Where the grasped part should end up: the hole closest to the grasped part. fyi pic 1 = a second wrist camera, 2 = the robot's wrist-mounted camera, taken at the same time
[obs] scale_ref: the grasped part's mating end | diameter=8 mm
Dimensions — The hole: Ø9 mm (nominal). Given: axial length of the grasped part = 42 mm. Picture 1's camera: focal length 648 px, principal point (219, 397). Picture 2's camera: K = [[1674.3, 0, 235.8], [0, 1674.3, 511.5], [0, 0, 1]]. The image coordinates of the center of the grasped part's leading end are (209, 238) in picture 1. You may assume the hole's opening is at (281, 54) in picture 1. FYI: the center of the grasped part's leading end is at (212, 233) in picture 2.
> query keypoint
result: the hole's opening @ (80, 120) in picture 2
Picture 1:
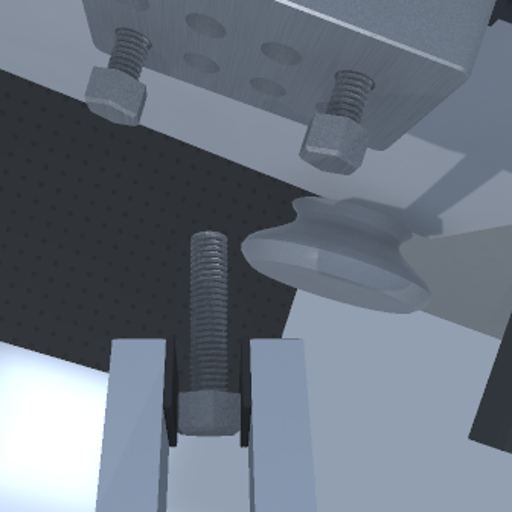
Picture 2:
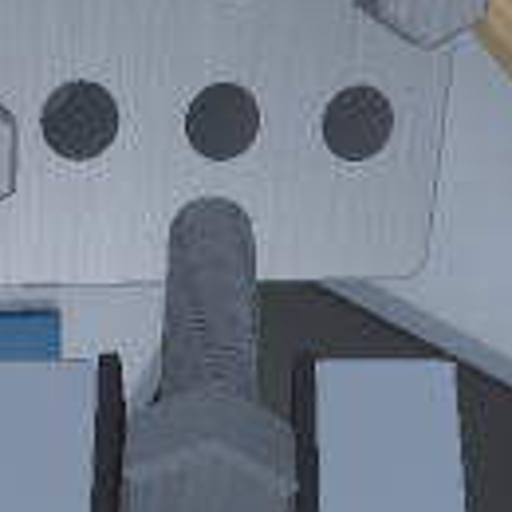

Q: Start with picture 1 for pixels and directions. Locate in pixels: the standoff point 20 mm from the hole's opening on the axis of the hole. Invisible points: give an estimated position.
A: (252, 147)
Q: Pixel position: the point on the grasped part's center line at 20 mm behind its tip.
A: (208, 330)
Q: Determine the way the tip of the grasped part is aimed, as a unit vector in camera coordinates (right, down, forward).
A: [0.00, -0.99, 0.15]
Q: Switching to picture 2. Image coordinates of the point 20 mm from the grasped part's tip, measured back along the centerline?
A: (209, 356)
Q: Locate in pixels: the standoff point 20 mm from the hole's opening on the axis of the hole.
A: (124, 164)
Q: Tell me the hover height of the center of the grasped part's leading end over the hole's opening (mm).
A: 41.0 mm
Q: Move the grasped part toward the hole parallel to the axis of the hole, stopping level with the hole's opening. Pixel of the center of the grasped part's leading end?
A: (105, 131)
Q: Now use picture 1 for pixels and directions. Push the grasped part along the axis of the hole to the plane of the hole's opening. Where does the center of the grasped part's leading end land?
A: (268, 46)
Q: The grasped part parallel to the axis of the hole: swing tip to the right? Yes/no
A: Yes
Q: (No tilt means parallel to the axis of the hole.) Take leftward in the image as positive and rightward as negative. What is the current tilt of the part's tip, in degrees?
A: 16.3°
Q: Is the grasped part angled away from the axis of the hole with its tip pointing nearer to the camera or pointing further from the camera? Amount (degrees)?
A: Further, 14.6°
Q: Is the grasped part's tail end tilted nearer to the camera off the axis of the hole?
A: Yes
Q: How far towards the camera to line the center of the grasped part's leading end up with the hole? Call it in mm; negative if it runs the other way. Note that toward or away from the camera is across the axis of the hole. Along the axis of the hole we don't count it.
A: -1.3
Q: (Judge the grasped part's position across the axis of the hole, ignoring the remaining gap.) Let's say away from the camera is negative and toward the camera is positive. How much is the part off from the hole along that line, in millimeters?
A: +1.3 mm
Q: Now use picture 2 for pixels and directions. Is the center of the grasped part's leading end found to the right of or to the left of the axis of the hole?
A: Right
